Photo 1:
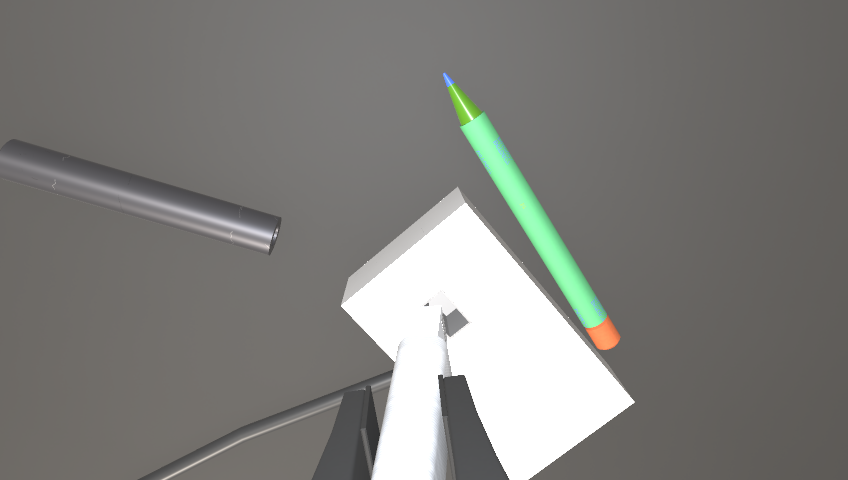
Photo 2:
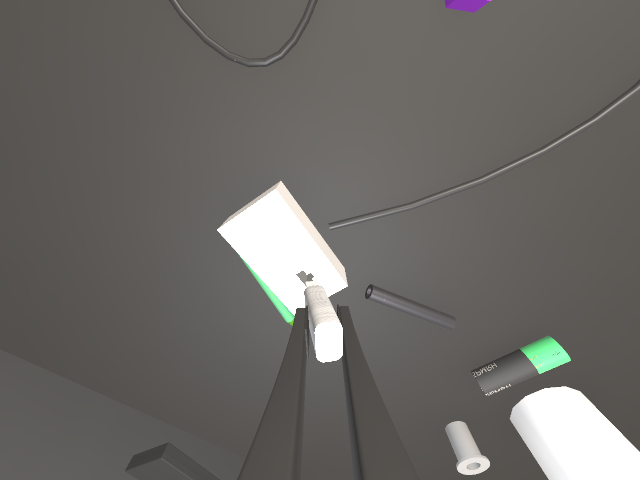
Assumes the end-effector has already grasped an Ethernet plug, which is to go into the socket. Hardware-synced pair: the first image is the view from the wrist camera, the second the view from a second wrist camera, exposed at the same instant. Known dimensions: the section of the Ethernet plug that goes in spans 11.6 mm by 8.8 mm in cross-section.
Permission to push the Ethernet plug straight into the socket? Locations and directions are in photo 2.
No. Tilt the Ethernet plug's back end 8° left and 14° away from the camera, pivoting on its tip. Roll it 32° counterclockwise, as seen from its back end. Shift the Ethernet plug 4.1 mm left and 1.8 mm towards the camera. Then guide it straight in.
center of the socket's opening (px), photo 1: (445, 314)
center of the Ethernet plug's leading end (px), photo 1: (431, 323)
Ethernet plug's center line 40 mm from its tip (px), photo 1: (414, 448)
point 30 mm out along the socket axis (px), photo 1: (454, 366)
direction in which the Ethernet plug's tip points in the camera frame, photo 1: [0.09, -0.49, 0.86]
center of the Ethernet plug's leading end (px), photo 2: (311, 290)
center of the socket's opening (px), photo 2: (305, 278)
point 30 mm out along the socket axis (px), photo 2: (302, 308)
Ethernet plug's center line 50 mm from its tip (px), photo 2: (326, 334)
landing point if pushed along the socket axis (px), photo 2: (311, 281)
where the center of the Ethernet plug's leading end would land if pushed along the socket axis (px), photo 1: (430, 309)
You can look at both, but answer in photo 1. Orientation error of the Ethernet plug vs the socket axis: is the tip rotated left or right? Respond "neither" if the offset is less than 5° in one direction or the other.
right
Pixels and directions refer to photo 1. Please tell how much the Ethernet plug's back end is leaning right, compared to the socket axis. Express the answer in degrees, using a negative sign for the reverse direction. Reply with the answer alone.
-9
